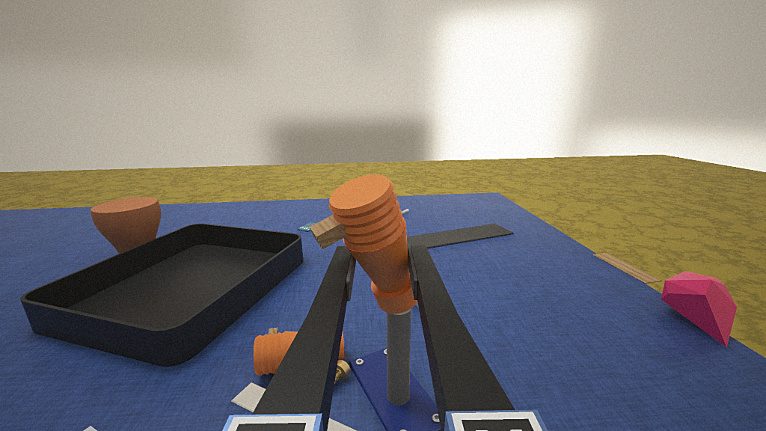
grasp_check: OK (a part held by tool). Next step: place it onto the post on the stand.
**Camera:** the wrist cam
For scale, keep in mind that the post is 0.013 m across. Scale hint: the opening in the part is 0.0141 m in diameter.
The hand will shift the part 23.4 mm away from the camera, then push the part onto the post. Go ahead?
Not yet. Swing the part's top 15° right and 15° away from the camera, pivoting on its bottom. Then make that move, and guide it straight on.

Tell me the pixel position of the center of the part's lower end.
(398, 296)

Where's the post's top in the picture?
(398, 307)

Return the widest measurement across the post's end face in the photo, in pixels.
24

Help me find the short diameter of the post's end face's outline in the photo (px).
14

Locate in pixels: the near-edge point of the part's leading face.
(400, 313)

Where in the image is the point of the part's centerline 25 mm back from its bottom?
(383, 254)

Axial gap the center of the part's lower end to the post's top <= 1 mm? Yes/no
No

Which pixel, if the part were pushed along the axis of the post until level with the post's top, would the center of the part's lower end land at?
(398, 336)

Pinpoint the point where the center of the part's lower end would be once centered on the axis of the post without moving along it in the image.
(398, 271)
